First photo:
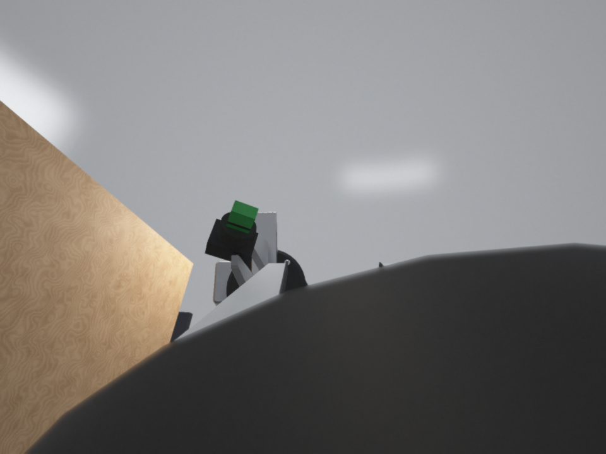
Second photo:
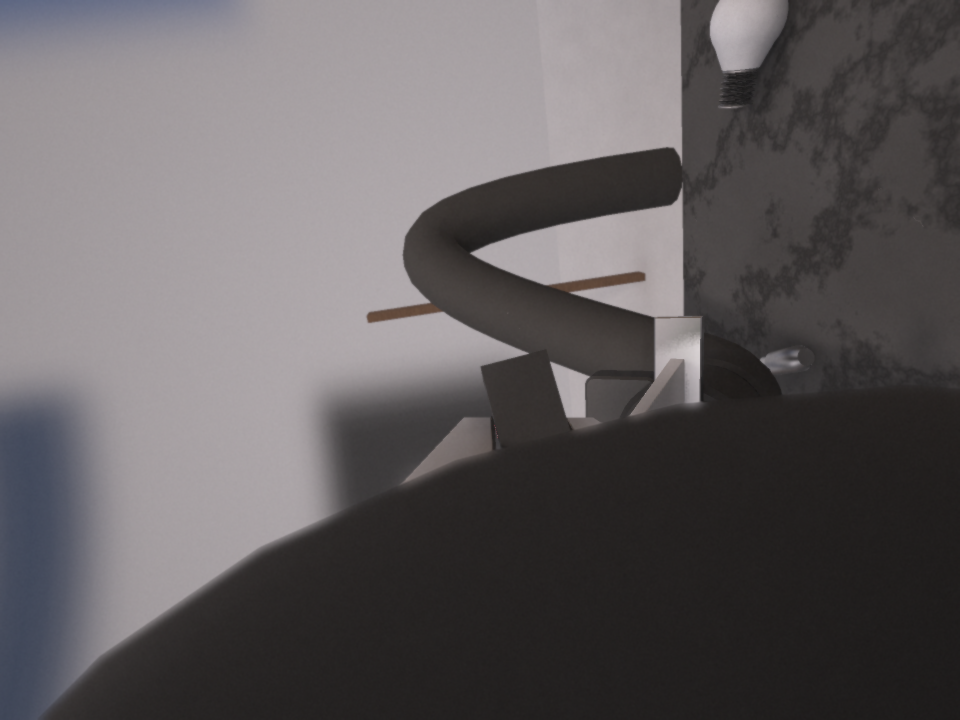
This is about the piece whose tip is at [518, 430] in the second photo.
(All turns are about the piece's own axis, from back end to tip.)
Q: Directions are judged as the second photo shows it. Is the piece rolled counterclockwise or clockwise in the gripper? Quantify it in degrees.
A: counterclockwise, 15 degrees
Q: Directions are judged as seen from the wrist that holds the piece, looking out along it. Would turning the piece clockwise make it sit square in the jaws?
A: yes
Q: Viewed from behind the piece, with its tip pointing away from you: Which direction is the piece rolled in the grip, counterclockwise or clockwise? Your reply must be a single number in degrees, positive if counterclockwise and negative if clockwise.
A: 15
